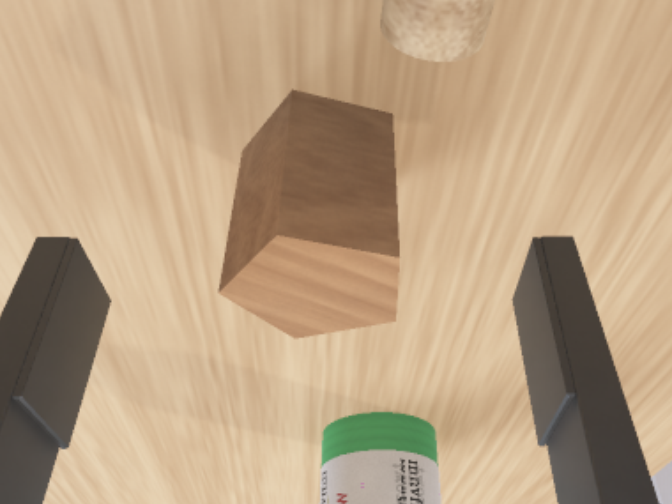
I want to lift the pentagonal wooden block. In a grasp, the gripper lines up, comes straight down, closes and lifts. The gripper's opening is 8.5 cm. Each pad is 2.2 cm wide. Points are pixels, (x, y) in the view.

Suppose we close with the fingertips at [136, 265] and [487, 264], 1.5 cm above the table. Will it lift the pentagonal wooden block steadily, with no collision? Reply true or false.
false
